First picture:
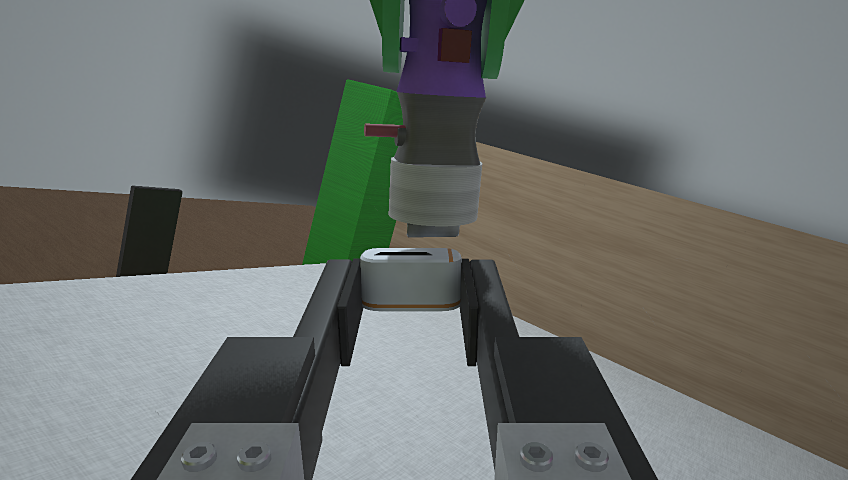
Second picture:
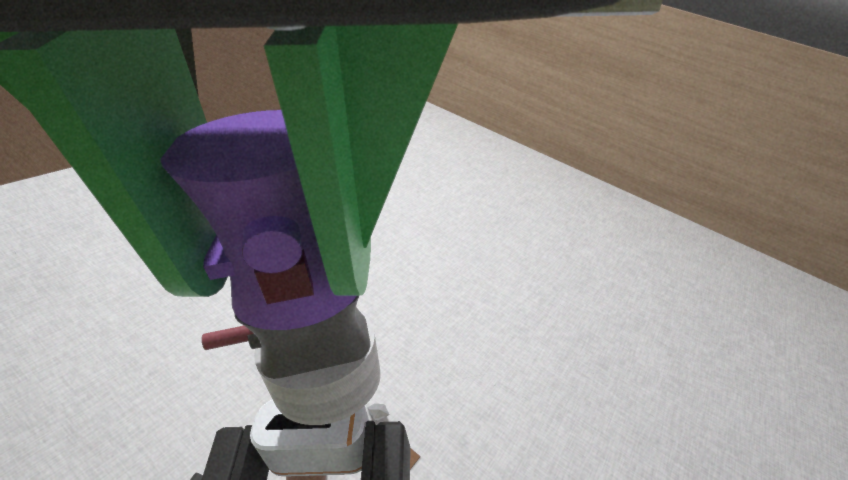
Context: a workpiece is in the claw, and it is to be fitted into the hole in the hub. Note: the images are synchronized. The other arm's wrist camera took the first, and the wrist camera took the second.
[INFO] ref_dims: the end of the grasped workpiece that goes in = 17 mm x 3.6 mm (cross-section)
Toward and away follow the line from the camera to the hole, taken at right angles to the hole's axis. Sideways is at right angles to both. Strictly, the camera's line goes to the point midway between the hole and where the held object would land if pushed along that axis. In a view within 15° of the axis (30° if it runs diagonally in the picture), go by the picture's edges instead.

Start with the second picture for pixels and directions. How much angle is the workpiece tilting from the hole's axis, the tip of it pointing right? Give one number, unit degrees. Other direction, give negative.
-1.2
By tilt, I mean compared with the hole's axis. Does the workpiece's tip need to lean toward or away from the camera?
It needs to lean toward the camera.
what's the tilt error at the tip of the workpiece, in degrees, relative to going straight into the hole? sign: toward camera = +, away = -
-4.9°
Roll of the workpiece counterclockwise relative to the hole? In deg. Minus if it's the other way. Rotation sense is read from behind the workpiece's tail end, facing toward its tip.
14.4
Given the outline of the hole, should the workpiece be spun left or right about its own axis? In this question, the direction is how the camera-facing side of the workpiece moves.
left
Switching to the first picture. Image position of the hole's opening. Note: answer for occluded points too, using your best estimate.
(403, 253)
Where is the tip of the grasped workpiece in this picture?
(431, 235)
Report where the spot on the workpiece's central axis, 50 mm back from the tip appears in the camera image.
(443, 68)
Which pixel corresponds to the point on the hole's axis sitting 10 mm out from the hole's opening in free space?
(403, 221)
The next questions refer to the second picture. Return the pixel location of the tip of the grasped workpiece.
(331, 392)
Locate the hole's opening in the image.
(299, 421)
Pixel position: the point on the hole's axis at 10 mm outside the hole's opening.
(289, 400)
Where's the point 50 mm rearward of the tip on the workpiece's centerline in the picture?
(290, 264)
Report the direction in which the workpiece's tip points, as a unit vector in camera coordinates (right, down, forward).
[0.02, 0.73, 0.68]
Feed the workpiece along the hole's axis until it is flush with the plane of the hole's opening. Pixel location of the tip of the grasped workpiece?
(334, 401)
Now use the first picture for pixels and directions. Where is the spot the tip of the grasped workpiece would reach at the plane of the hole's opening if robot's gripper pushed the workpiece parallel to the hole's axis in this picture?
(431, 249)
